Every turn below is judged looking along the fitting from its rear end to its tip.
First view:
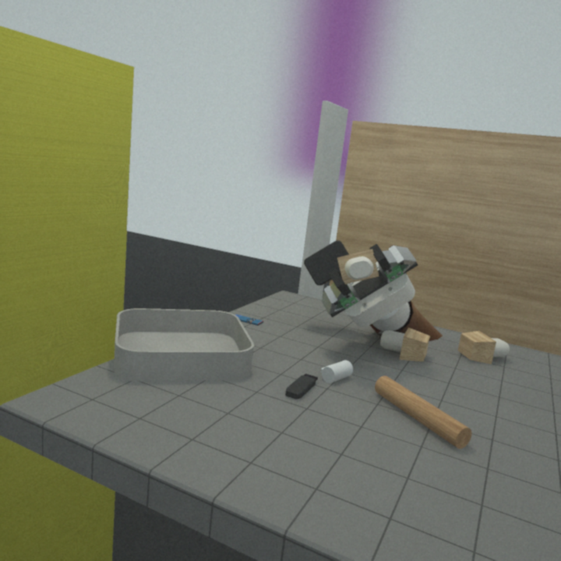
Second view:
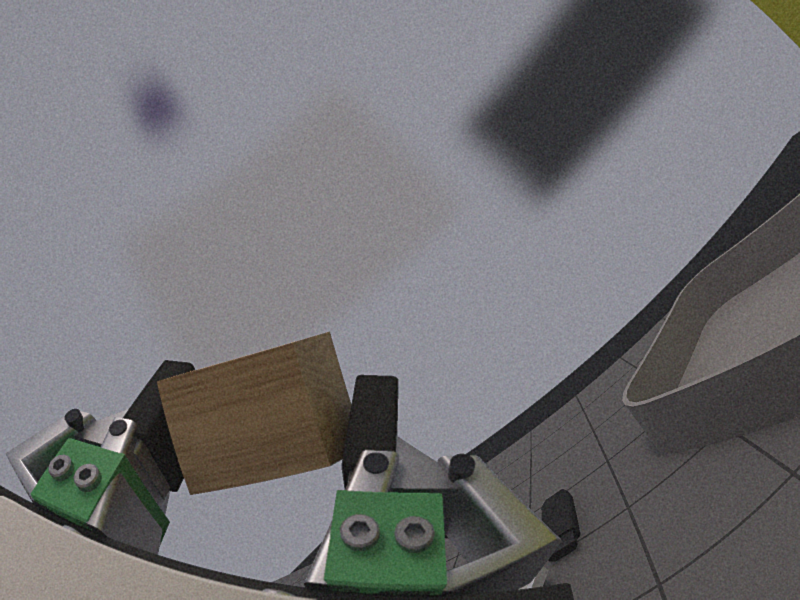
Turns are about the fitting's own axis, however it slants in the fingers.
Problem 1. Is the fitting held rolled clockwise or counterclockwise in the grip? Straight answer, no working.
Counterclockwise
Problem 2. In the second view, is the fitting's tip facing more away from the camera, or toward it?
Away
